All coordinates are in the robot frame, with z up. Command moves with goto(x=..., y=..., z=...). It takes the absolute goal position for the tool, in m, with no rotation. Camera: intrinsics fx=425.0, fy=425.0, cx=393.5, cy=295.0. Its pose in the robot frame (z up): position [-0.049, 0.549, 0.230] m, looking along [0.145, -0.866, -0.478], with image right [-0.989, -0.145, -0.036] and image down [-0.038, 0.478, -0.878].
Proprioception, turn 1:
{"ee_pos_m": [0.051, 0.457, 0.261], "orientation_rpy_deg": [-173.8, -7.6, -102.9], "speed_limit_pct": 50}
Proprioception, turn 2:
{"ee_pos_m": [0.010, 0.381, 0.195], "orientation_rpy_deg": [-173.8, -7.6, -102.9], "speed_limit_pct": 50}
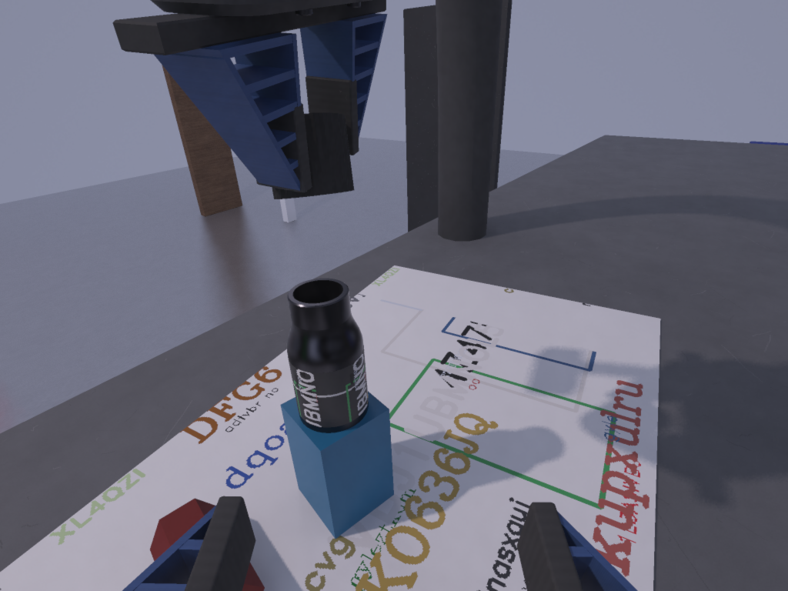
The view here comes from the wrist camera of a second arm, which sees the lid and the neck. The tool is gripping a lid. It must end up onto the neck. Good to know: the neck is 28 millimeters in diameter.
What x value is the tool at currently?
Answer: 0.010

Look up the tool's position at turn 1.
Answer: [0.051, 0.457, 0.261]

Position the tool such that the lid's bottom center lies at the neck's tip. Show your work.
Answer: Now at [0.010, 0.381, 0.195]
Move by [0.004, 0.000, -0.045]
x: 0.010 + 0.004 = 0.014
y: 0.381 + 0.000 = 0.381
z: 0.195 - 0.045 = 0.150
So: goto(x=0.014, y=0.381, z=0.150)

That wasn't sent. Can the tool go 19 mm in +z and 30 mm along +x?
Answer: goto(x=0.040, y=0.381, z=0.214)
